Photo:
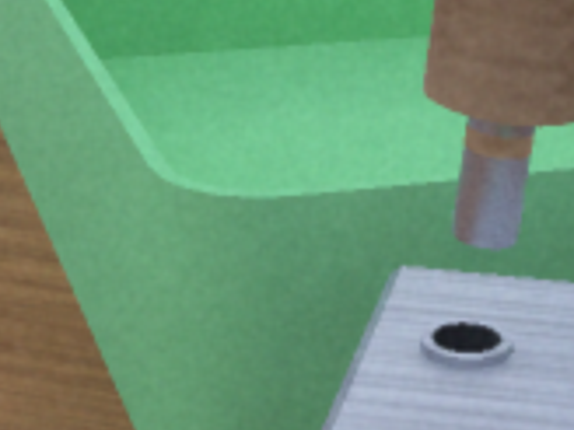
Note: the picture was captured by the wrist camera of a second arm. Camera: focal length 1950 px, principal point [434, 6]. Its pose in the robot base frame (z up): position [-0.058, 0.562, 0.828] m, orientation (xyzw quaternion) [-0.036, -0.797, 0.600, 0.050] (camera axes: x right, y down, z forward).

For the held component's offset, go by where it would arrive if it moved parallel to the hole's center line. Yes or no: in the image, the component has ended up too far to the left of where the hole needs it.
No
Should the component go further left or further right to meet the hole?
left
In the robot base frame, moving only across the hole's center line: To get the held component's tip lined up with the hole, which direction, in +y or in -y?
-y
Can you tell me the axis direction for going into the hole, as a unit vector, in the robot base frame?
[0.00, 0.00, -1.00]
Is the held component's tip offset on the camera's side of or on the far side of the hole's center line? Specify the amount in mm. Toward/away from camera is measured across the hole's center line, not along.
Camera's side, 3.9 mm
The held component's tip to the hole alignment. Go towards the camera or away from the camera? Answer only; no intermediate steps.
Away
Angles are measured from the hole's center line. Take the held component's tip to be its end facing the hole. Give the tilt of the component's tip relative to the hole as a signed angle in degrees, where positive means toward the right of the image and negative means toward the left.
-5.5°
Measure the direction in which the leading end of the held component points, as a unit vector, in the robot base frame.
[0.10, 0.01, -1.00]
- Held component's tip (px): [484, 236]
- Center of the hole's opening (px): [466, 337]
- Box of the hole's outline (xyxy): [433, 323, 499, 352]
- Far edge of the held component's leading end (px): [484, 224]
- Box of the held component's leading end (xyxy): [450, 223, 517, 249]
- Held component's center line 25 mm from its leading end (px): [516, 22]
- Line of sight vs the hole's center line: 64.5°
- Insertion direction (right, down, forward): [-0.04, 0.96, 0.27]
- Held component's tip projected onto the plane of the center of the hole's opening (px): [478, 353]
